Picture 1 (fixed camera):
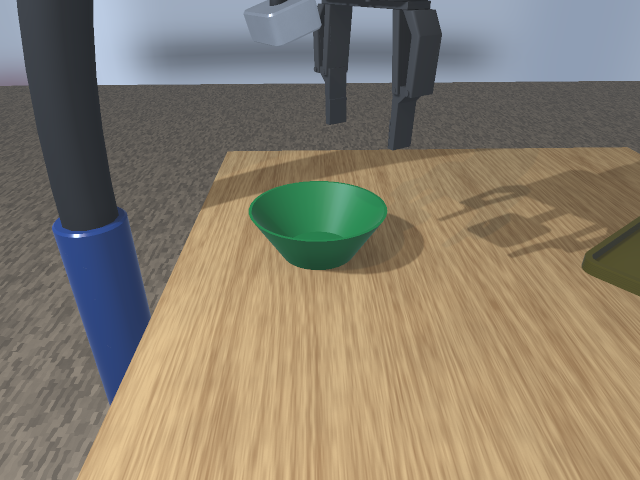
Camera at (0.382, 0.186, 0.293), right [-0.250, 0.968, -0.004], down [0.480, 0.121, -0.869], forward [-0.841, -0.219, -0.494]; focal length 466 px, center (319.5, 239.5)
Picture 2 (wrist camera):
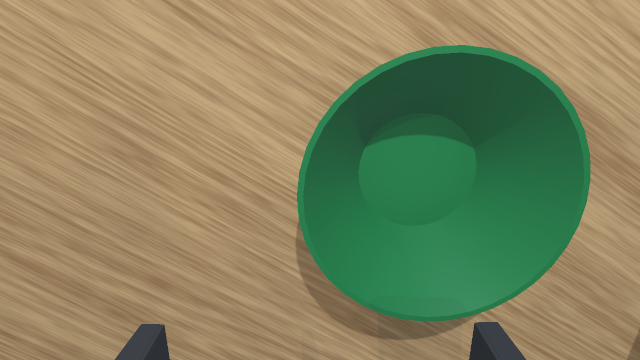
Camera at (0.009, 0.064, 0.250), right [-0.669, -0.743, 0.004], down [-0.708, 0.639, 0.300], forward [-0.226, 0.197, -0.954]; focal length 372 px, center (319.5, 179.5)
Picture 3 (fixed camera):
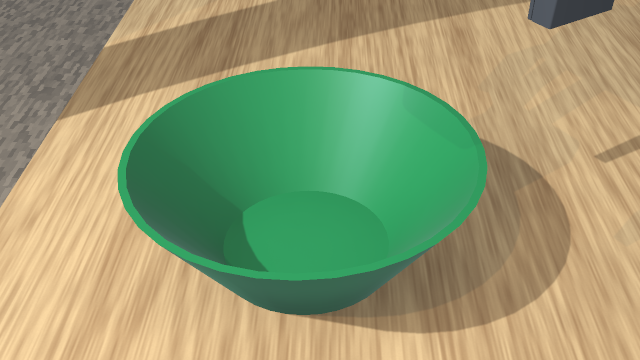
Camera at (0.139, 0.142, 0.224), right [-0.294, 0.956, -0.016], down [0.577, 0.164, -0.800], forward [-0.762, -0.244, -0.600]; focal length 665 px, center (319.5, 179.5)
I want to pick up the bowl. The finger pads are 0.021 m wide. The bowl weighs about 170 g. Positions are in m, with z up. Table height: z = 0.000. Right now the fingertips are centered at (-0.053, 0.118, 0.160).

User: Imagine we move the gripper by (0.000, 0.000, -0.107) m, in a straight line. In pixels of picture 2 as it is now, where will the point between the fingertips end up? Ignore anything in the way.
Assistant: (319, 213)

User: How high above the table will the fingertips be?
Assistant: 0.053 m

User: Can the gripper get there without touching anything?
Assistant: Yes

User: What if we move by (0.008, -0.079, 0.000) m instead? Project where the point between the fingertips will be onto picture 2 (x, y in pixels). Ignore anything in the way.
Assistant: (534, 158)

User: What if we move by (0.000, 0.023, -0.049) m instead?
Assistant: (279, 298)

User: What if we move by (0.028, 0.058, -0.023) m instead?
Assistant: (152, 346)
